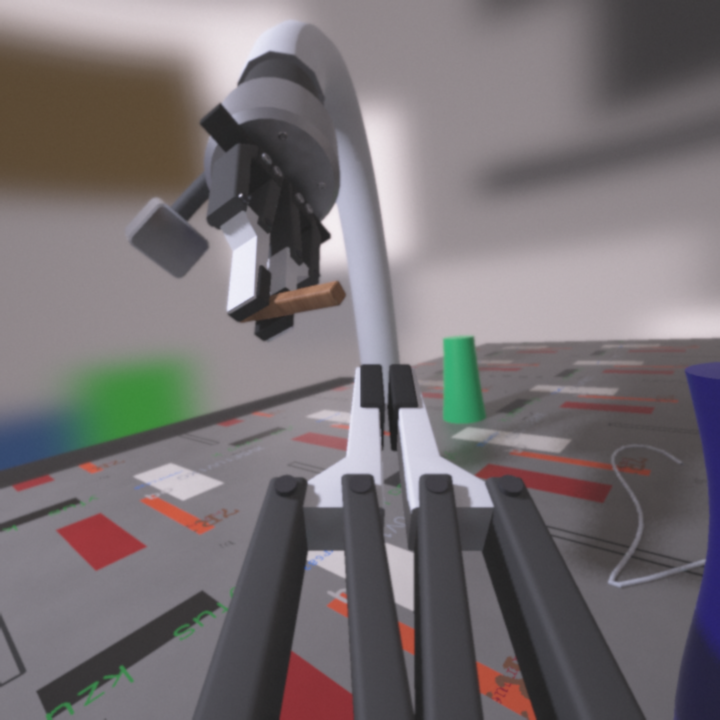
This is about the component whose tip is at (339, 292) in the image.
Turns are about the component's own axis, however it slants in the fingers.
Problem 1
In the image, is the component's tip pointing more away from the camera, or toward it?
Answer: Toward
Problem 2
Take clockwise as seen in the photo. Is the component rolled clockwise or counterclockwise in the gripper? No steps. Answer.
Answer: Clockwise
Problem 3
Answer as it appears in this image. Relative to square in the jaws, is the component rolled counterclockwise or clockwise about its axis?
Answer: Clockwise
